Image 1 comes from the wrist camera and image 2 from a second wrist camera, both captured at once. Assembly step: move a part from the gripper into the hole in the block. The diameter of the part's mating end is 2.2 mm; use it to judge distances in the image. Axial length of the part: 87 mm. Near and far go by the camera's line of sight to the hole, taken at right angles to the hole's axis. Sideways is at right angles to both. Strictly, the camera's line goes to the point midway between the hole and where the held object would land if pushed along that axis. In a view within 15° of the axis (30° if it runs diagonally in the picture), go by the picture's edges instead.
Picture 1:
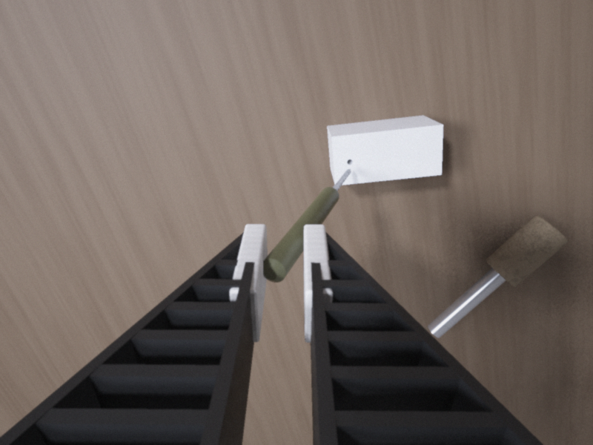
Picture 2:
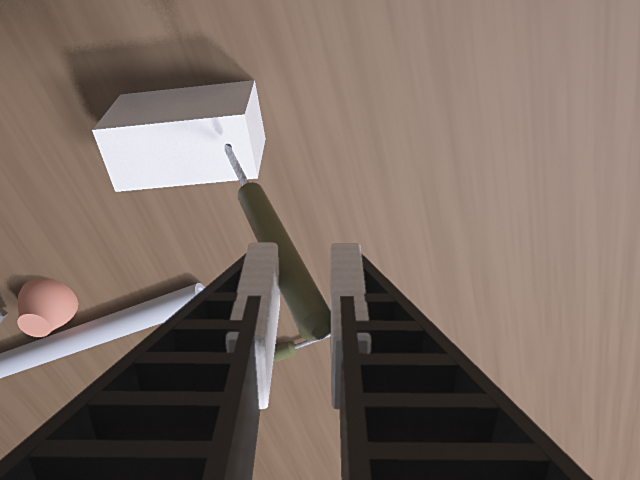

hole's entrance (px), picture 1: (349, 162)
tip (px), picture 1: (350, 169)
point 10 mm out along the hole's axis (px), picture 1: (352, 168)
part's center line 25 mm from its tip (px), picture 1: (335, 188)
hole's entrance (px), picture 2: (228, 147)
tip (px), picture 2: (226, 145)
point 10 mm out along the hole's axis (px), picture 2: (223, 162)
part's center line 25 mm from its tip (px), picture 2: (244, 181)
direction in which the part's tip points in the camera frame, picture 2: [-0.33, -0.51, 0.79]
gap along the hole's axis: 3.5 mm
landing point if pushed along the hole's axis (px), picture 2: (227, 140)
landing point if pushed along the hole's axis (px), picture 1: (349, 167)
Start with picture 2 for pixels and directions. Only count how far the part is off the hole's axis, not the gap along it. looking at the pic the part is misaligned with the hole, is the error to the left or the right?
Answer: to the left
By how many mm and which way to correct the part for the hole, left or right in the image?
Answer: 0.7 mm right
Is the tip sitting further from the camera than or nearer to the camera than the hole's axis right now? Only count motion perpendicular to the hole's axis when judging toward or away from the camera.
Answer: nearer
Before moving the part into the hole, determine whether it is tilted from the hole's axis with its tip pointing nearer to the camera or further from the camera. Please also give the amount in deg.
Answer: 10.0 degrees further
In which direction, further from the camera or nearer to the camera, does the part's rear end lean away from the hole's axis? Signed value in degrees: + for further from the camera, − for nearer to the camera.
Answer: -10.0
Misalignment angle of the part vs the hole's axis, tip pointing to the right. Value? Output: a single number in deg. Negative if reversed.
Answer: -17.0
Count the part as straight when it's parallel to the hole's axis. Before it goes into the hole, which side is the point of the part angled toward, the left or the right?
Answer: It's angled toward the left.
